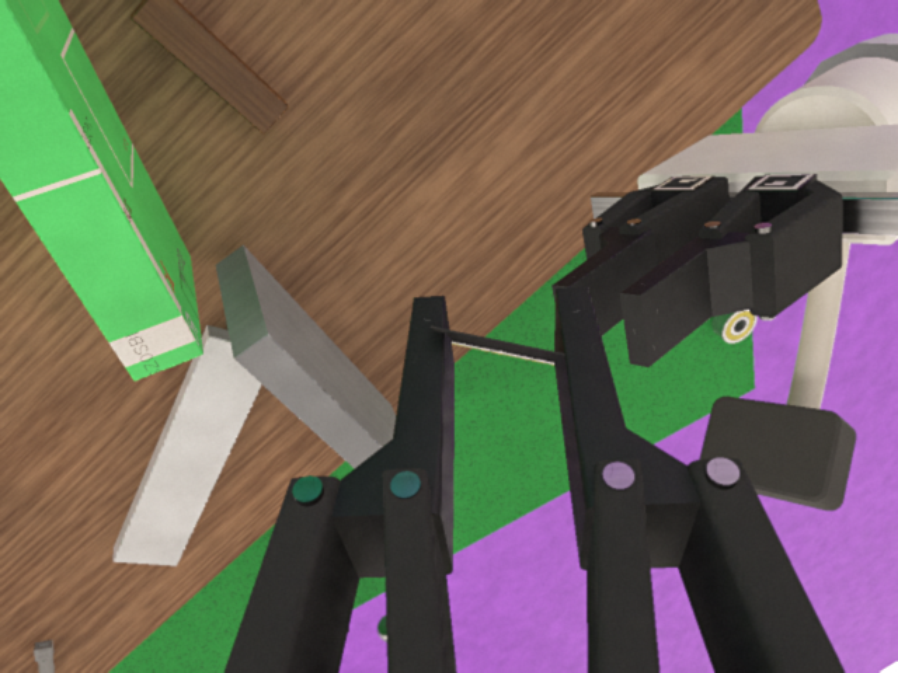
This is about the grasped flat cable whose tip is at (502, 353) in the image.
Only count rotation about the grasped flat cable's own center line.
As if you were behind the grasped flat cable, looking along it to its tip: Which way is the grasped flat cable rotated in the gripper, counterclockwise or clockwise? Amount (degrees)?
clockwise, 15°

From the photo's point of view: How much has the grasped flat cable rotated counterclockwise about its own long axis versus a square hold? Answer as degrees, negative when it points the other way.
-15
